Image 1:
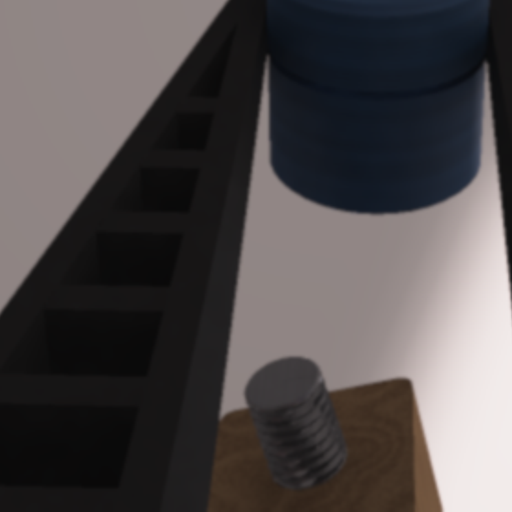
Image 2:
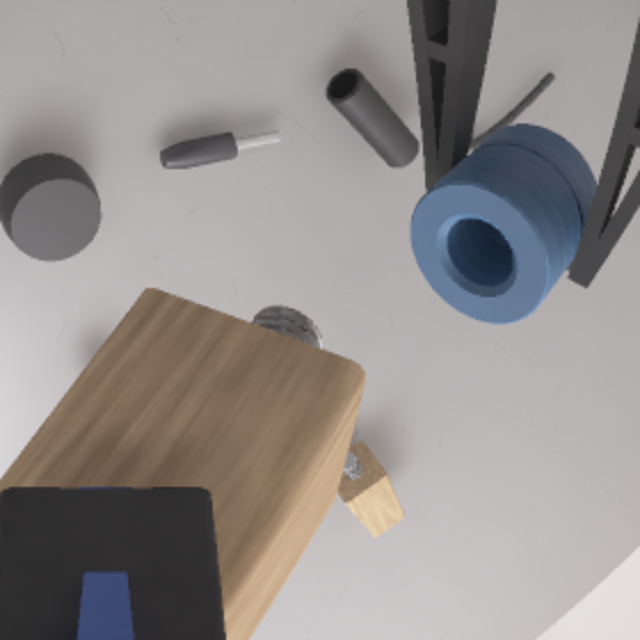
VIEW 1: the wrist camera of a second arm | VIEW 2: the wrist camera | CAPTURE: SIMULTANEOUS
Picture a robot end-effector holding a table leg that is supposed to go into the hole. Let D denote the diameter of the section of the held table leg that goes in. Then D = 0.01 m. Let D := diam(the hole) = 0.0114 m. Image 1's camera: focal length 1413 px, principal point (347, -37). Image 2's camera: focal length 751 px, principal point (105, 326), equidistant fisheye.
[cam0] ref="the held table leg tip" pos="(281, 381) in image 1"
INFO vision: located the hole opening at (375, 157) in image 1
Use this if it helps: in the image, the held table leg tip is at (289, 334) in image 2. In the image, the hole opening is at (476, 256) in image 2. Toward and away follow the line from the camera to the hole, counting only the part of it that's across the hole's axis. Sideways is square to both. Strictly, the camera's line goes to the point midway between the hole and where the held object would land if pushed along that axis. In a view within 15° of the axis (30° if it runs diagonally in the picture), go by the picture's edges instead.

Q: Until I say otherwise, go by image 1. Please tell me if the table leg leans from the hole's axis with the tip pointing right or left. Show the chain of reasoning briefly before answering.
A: Tip at (281, 381)
10 mm back along its center line: (304, 445)
If it were straight, that would be at (282, 446)
The difference has a component of 21.4 px right
At about 8.12 px/mm, that's 21.4 / 8.12 = 2.6 mm
Its tail end leans asin(2.6 / 10) = 15° that way, so its tip points left
Answer: Left

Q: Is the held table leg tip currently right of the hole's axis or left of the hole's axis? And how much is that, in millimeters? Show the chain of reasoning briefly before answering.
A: Tip at (281, 381), hole at (375, 157)
Gap along the axis ≈ 31.2 mm
Pushed straight in, it lands at (278, 157)
Its miss has a component of 96.8 px left
Scale that way ≈ 8.95 px/mm
Offset = 96.8 / 8.95 = 10.8 mm
Answer: Left, 10.8 mm

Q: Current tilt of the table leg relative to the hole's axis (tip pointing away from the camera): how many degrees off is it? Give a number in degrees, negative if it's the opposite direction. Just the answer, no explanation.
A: 2
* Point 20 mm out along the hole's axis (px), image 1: (372, 304)
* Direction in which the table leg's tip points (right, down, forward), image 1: [-0.26, -0.90, -0.35]
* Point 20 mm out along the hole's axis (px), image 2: (406, 330)
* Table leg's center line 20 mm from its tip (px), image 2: (215, 448)
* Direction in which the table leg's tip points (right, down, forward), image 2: [0.55, -0.62, 0.56]
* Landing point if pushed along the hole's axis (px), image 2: (415, 222)

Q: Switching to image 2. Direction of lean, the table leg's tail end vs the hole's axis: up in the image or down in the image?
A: Down

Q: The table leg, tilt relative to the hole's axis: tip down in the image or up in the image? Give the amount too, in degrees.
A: Up, 13 degrees

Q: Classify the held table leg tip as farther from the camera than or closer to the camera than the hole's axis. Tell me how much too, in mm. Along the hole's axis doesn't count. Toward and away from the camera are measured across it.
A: Farther, 4.2 mm
